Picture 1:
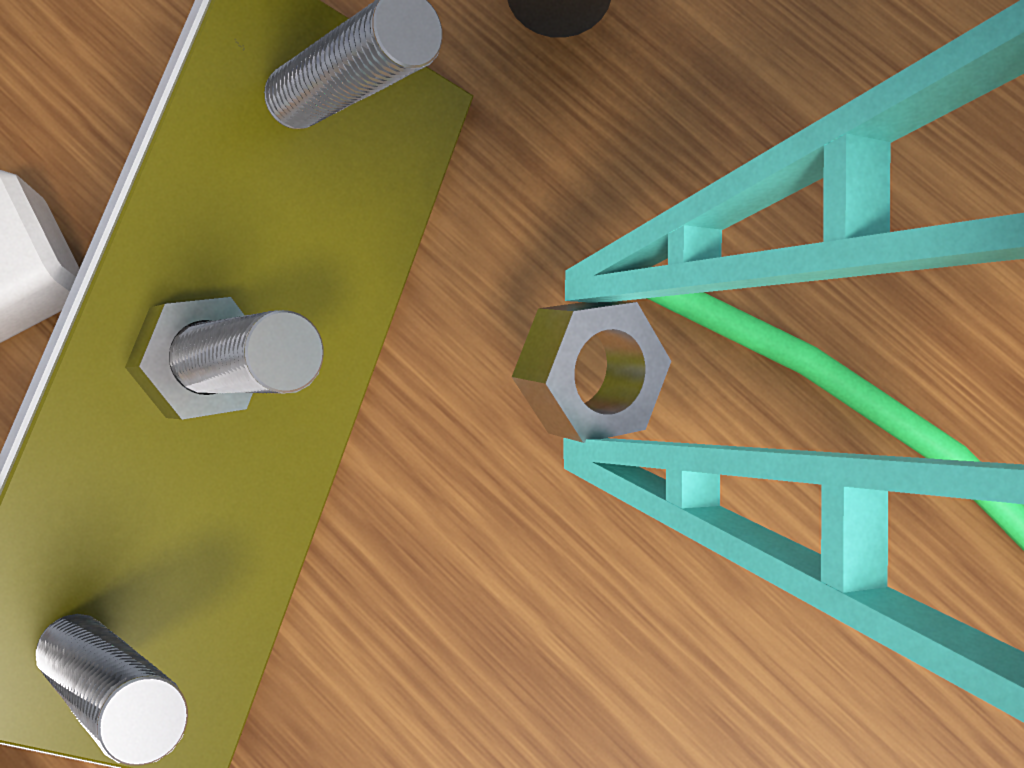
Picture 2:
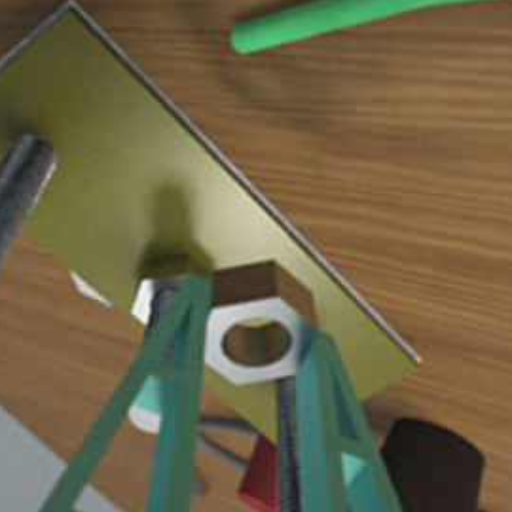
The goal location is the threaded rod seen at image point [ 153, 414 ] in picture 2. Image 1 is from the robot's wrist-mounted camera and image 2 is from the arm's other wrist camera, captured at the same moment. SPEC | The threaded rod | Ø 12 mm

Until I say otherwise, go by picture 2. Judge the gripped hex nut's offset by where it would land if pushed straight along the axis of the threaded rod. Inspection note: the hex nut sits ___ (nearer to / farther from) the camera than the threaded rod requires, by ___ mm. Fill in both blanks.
Nearer to, 40 mm
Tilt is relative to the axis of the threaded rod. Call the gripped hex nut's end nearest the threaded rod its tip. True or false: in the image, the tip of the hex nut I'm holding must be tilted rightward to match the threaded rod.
True
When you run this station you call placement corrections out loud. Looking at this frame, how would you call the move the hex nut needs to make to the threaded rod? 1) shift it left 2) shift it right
1
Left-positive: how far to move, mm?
17 mm
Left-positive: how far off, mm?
-17 mm
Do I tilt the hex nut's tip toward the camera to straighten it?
No.
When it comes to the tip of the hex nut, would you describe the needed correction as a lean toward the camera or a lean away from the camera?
Away
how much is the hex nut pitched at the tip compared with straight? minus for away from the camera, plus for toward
+5°
